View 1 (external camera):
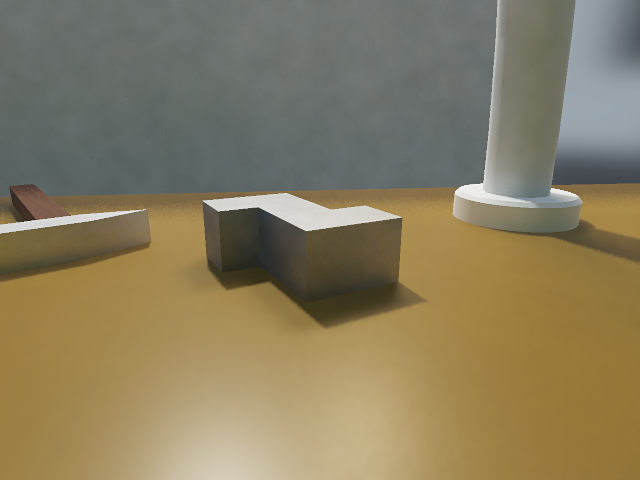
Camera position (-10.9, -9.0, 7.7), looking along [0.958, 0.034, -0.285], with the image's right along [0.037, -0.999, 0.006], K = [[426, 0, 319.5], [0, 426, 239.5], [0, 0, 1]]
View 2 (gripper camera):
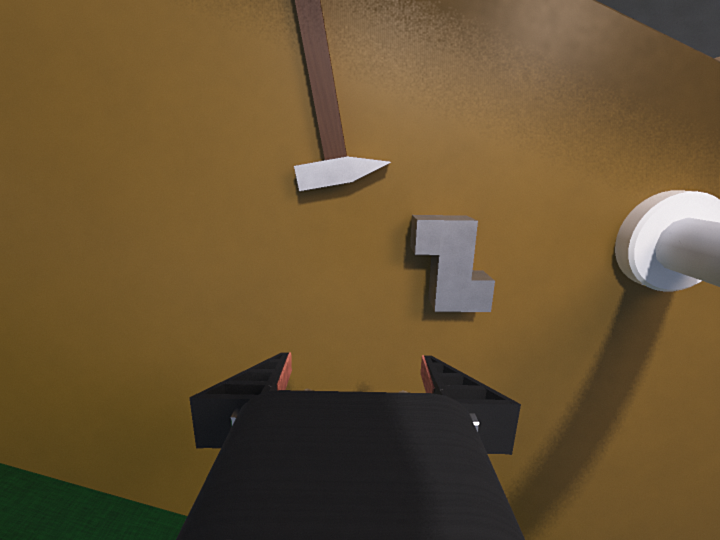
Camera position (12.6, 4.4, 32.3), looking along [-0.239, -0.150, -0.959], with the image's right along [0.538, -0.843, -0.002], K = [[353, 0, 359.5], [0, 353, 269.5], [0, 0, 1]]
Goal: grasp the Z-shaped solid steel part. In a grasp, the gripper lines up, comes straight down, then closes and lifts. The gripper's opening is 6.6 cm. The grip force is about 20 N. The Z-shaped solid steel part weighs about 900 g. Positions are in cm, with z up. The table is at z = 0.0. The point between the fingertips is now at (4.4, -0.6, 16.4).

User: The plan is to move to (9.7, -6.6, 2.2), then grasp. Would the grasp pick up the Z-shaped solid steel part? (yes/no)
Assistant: yes

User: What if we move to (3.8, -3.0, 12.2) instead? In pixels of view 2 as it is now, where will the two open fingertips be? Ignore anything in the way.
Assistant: (332, 351) and (435, 354)

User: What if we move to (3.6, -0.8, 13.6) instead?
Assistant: (296, 347) and (407, 350)

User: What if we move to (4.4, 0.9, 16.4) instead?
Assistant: (265, 347) and (396, 350)

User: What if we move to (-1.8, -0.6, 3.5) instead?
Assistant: (285, 337) and (358, 338)

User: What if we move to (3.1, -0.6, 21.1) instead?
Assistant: (252, 449) and (421, 452)

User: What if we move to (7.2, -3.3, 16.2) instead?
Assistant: (366, 343) and (495, 346)

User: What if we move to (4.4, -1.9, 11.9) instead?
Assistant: (322, 333) and (425, 335)

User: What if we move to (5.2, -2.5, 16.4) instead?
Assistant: (331, 368) and (459, 370)
